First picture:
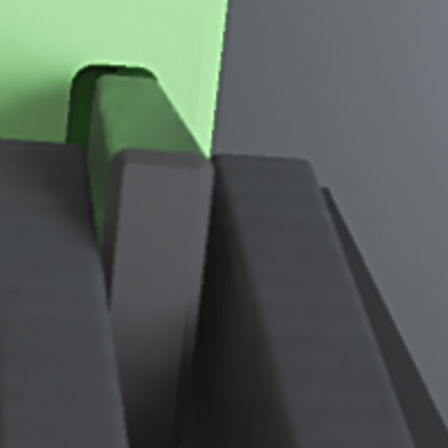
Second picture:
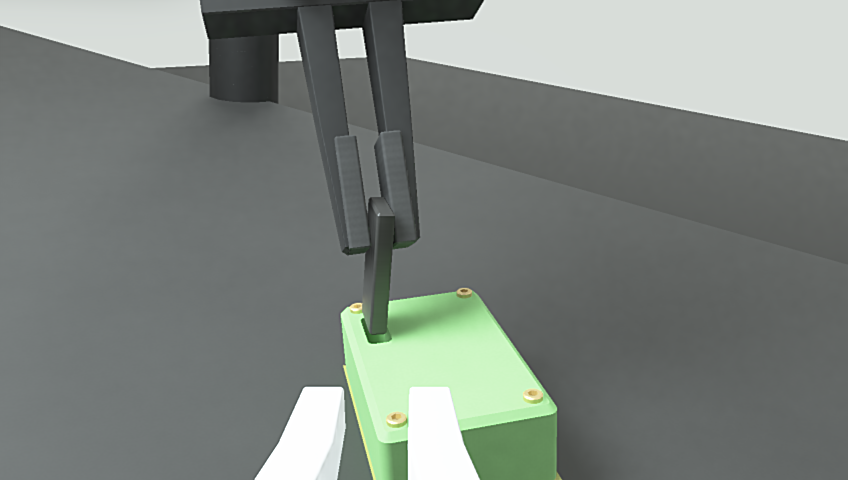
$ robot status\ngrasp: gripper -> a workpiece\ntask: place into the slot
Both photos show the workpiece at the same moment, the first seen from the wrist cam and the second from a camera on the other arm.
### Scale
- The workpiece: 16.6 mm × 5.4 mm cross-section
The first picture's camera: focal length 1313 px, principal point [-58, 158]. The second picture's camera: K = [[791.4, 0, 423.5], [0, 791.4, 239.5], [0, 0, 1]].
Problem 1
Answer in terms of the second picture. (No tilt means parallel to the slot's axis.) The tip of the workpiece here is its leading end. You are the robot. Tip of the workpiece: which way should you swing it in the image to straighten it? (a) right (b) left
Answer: a
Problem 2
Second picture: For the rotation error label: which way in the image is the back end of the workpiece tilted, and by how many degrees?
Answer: Right, 8°
